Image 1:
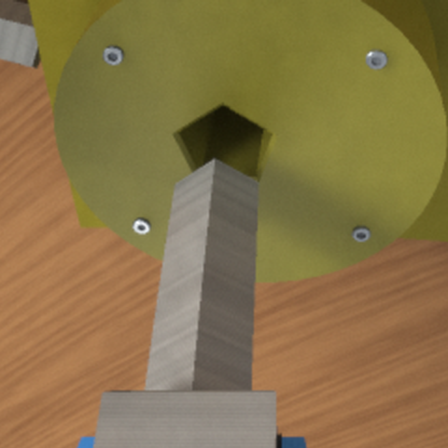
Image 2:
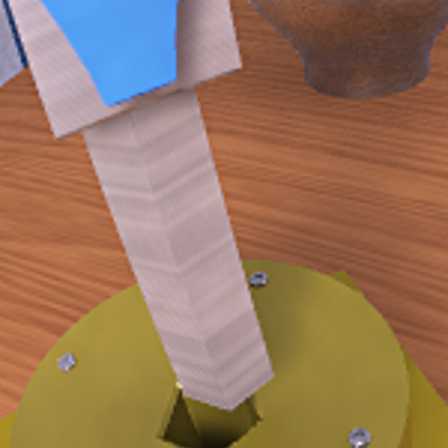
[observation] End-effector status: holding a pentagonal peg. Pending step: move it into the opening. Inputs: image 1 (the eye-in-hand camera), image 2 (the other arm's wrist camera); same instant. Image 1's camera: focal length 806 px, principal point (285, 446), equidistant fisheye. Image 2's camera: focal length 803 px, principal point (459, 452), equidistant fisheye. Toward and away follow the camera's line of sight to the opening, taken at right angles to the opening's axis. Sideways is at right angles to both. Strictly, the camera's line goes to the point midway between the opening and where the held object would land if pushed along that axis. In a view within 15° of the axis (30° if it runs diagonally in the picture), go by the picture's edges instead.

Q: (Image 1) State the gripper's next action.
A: Tilt the pentagonal peg's rear end 3 degrees left and 2 degrees away from the camera, pivoting on its tip. Shift the pentagonal peg 6.1 mm toward the camera. Then slide it straight in.
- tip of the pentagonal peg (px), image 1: (217, 193)
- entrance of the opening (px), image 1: (225, 147)
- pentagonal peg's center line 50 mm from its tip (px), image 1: (201, 366)
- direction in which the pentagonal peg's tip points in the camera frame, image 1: [0.00, -0.83, 0.56]
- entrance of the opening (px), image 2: (209, 413)
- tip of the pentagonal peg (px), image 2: (228, 375)
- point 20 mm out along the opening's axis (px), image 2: (186, 347)
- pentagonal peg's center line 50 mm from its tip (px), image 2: (156, 160)
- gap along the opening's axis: 9.2 mm
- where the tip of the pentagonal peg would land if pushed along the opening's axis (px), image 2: (237, 404)
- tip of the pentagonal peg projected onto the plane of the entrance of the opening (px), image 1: (222, 168)
